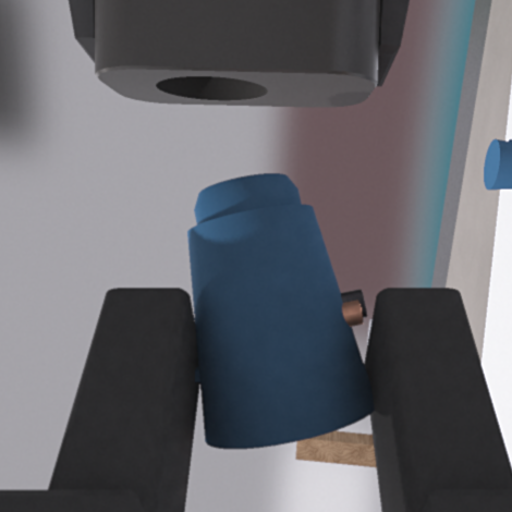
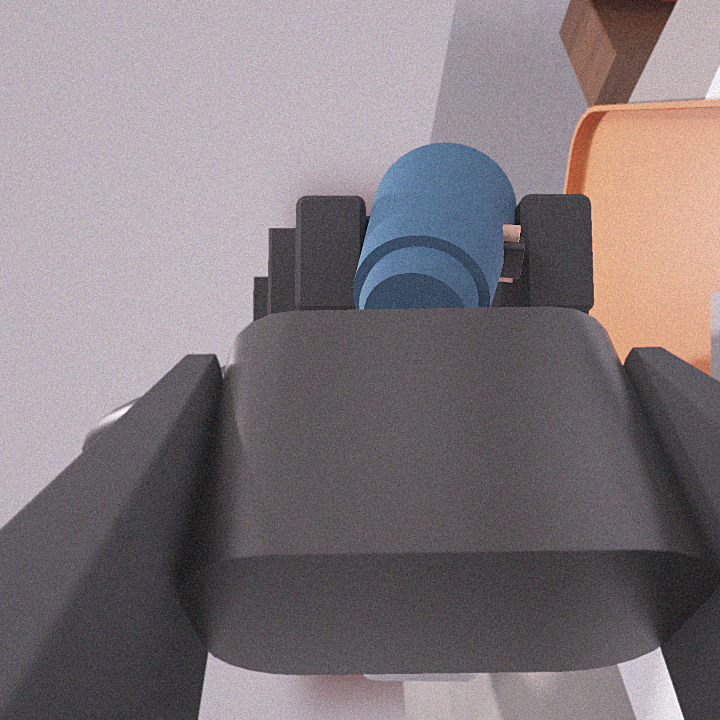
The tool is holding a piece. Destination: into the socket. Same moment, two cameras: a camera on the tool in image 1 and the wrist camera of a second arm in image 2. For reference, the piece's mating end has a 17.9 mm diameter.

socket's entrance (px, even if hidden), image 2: (379,395)
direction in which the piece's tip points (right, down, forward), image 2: [-0.22, 0.58, -0.78]
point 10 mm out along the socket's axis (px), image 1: (211,149)

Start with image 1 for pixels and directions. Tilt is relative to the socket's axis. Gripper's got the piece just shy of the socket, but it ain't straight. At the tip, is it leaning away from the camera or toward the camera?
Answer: Away

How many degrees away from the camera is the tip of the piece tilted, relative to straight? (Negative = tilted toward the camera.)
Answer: 10°
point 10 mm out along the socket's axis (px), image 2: (377,340)
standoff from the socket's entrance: 16.2 mm

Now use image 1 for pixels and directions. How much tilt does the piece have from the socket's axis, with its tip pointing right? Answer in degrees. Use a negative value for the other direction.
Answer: -12

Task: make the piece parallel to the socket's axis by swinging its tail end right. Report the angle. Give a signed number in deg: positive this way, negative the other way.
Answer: -12
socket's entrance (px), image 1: (212,89)

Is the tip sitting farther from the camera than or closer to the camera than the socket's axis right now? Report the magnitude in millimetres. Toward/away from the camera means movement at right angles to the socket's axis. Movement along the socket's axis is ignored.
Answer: 2.2 mm closer

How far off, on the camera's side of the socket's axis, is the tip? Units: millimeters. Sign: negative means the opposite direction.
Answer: 2.2
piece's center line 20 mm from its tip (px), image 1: (267,302)
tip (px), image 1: (243,186)
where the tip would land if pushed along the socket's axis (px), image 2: (423,402)
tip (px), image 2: (414,319)
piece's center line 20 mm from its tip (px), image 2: (431,259)
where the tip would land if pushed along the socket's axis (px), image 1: (245,88)

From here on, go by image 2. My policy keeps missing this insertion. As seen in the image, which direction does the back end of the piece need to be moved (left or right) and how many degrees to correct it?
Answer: Left, 12 degrees

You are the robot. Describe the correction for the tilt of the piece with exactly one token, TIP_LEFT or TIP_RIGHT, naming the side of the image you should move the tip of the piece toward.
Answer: TIP_RIGHT

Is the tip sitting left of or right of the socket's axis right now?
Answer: right

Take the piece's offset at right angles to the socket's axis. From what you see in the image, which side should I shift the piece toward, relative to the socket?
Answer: The left
